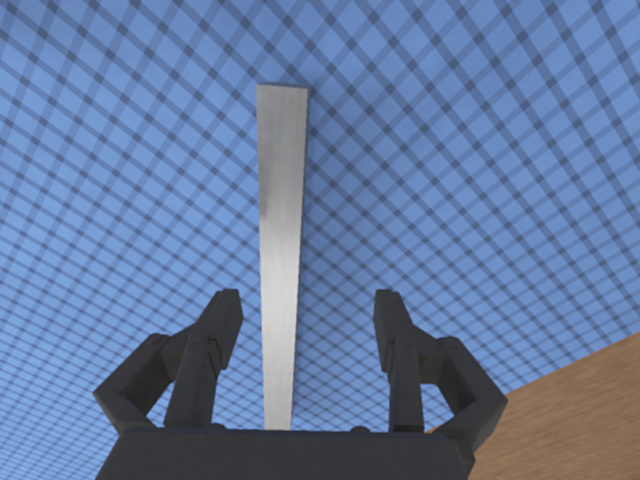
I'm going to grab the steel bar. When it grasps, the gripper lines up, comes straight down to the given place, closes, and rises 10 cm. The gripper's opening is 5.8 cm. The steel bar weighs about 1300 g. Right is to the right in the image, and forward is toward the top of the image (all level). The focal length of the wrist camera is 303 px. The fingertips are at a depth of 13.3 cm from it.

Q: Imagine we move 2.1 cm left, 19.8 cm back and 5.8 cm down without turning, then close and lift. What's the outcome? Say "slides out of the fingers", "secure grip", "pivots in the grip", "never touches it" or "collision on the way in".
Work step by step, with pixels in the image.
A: Open fingertips: [262, 421] and [324, 423]
Their height above the table: 0.7 cm
Way in: clear.
The fingers overlap it by 2.1 cm from their tips.
Width at the pads: 2.1 cm
Once gripped, the pads press on it head-on.
Weight: about 1300 g
Center of mass: [281, 314], 13.8 cm horizontally from the middle of where it's gripped
That's more twist than the pads can resist.
Answer: pivots in the grip

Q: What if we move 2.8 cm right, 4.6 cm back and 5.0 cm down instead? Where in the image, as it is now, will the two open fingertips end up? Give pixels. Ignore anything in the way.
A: [312, 306] and [401, 307]

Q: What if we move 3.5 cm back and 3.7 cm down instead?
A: [264, 306] and [360, 307]
